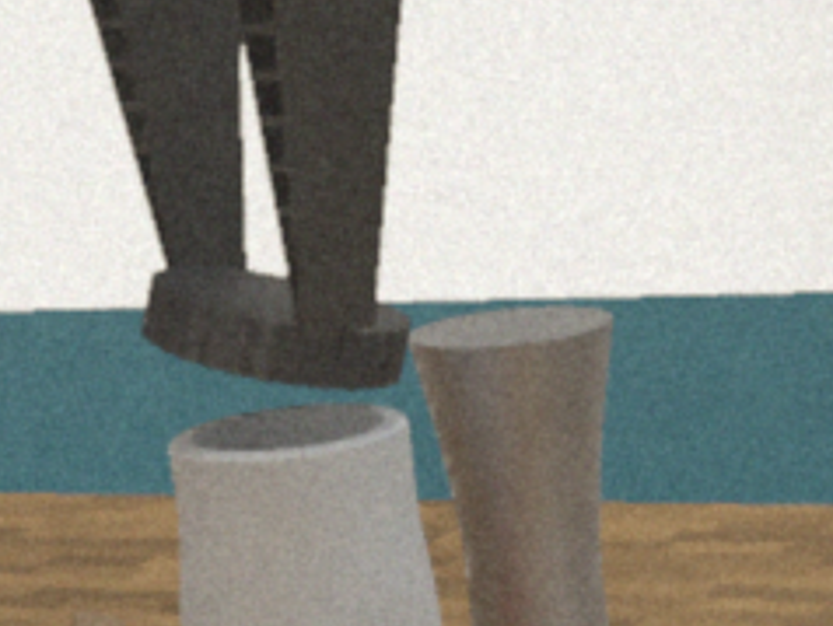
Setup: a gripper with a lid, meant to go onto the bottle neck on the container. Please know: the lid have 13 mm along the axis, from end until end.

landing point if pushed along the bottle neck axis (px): (278, 416)

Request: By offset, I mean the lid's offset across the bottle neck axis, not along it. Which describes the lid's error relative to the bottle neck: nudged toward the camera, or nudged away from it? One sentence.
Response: It's nudged away from the camera.

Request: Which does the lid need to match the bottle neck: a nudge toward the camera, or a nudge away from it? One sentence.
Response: It needs a nudge toward the camera.
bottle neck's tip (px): (288, 428)
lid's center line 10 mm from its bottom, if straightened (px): (265, 310)
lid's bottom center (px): (270, 354)

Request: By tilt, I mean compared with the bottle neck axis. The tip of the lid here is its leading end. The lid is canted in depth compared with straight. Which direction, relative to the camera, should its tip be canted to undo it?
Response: Toward the camera

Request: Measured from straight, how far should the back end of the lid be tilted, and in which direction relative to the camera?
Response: 2°, away from the camera

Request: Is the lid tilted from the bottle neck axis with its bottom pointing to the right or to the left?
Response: left
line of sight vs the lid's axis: 78°
